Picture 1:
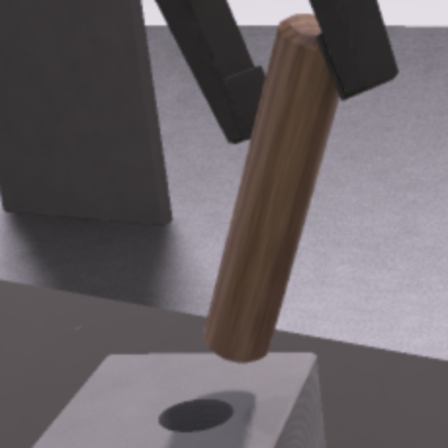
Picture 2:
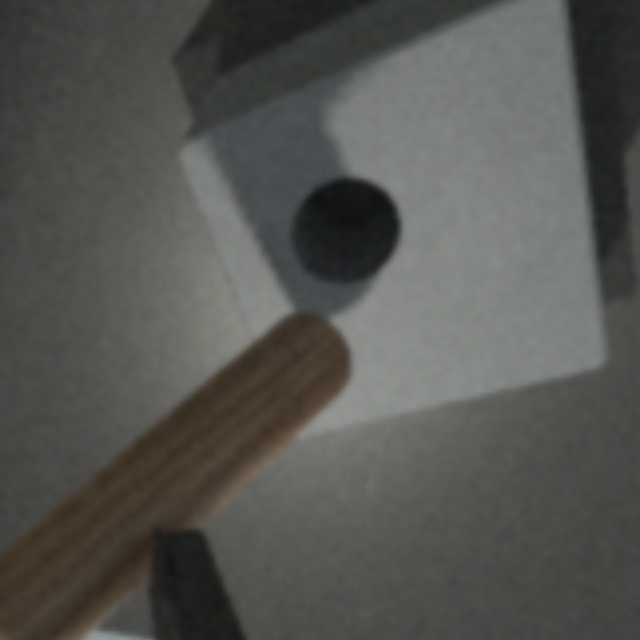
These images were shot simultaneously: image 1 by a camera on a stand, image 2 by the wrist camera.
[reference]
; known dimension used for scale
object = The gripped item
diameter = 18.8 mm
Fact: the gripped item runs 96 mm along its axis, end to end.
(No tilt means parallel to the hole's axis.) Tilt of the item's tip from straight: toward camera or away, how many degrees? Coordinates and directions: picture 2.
Toward, 3°

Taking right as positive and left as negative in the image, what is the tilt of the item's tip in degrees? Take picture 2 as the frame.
23°

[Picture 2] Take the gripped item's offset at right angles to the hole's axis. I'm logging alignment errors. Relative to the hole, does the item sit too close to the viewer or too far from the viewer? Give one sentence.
It sits too far from the viewer.
